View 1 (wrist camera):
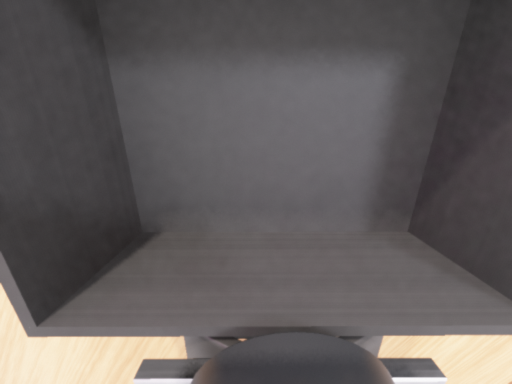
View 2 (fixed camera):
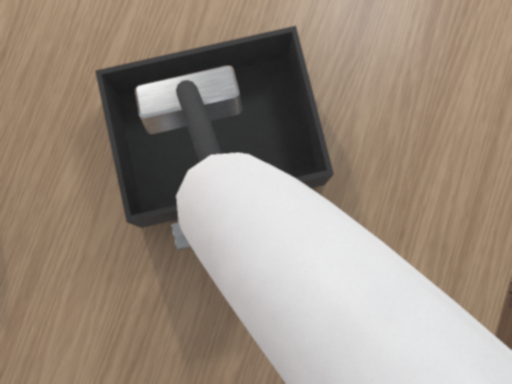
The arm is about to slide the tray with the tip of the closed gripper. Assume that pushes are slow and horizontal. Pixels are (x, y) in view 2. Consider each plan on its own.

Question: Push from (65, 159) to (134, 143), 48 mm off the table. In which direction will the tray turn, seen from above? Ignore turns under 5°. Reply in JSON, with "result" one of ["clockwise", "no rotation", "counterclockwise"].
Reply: {"result": "no rotation"}

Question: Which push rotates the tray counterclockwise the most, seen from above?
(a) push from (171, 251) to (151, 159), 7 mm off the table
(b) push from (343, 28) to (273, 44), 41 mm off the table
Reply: (b)

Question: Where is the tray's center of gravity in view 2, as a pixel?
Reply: (216, 132)

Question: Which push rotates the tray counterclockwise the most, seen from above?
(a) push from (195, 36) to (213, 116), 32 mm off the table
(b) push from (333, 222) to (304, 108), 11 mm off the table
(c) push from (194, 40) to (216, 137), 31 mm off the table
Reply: (b)

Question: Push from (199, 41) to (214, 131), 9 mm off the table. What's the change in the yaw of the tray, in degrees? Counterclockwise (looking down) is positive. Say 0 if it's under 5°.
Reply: 0

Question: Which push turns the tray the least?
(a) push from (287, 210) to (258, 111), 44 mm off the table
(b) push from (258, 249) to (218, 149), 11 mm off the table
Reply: (b)

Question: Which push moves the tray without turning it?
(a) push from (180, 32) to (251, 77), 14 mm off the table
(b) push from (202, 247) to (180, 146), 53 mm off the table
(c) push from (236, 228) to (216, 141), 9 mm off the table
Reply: (c)
